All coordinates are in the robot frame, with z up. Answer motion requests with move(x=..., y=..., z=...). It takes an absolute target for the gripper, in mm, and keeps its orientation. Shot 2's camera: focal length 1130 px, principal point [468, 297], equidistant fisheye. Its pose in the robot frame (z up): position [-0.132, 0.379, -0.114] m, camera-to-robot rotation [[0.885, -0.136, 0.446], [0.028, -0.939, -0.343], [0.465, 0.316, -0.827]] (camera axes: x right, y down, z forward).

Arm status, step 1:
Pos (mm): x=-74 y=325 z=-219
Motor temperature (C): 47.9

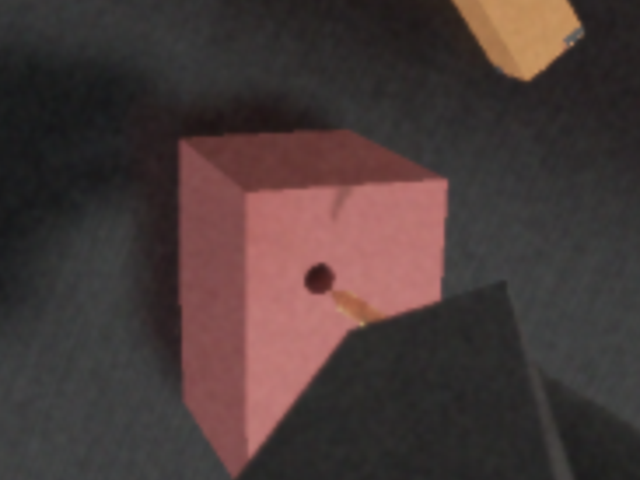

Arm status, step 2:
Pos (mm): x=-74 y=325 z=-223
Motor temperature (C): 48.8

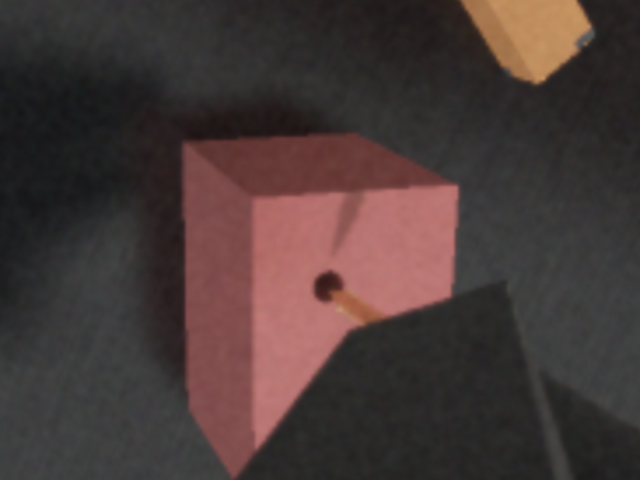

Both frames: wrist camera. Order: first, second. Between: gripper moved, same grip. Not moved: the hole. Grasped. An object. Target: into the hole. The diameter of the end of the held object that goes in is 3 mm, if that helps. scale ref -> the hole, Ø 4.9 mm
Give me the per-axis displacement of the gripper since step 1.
x=0 y=0 z=-4

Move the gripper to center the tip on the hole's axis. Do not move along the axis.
move(x=-73, y=325, z=-223)

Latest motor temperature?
48.8 C
